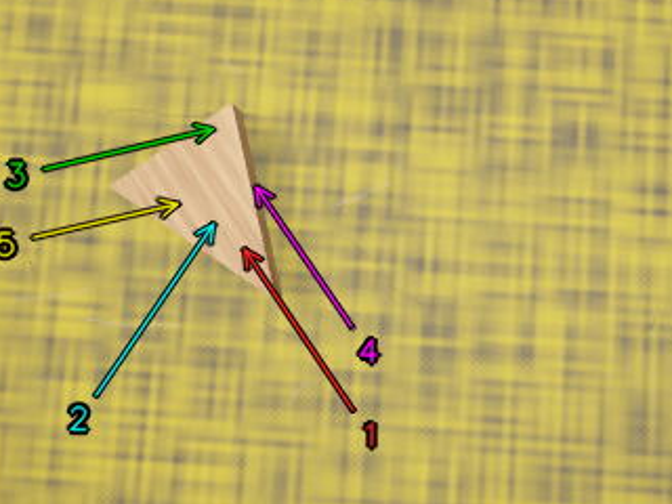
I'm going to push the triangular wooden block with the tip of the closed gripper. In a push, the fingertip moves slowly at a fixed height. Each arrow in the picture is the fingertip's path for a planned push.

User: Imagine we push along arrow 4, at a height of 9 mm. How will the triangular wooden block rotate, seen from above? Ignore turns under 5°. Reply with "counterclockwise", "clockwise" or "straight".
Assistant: straight
